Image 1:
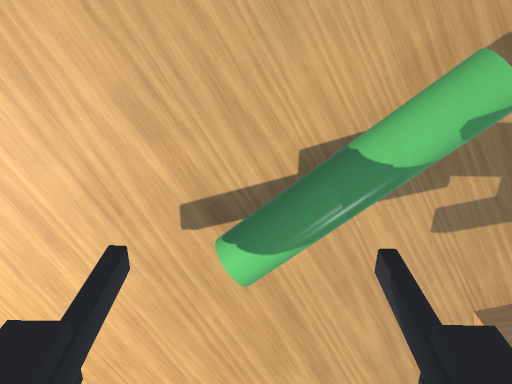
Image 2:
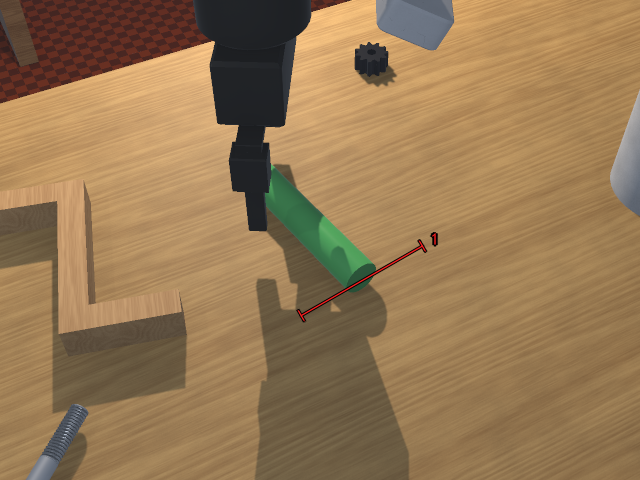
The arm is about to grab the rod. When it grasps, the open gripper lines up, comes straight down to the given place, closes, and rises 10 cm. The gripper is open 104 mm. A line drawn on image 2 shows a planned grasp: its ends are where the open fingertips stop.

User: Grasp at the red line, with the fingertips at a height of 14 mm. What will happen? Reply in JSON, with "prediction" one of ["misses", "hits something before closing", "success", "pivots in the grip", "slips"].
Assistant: {"prediction": "success"}
